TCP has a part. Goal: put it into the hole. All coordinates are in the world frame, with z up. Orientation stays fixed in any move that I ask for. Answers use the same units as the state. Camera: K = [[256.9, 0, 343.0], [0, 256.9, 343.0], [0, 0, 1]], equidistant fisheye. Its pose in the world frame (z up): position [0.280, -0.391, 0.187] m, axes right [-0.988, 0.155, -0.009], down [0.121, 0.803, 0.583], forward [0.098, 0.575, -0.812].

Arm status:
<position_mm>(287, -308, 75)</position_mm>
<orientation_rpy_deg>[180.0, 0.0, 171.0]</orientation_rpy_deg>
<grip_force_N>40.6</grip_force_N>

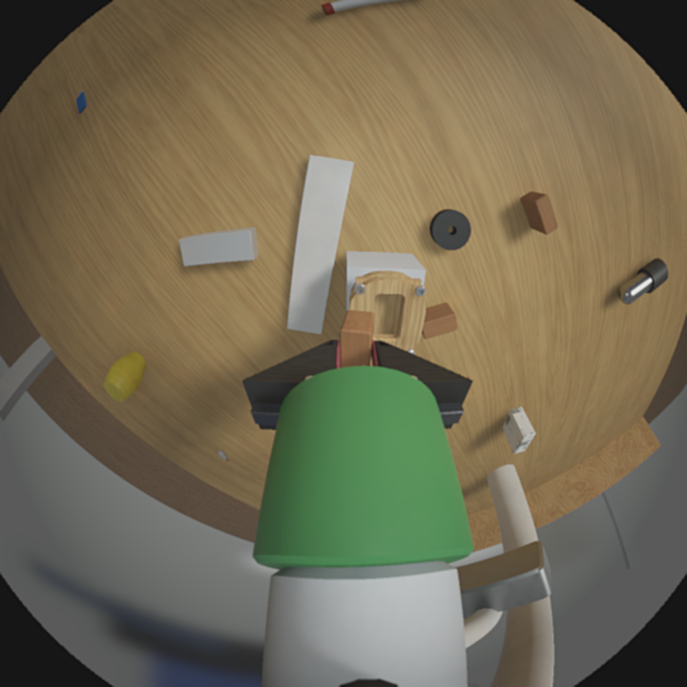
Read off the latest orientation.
[180.0, 0.0, 171.0]
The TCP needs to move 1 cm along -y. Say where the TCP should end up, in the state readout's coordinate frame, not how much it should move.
(287, -318, 75)
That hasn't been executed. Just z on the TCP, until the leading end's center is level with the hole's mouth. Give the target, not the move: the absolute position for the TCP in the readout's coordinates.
(287, -308, 68)
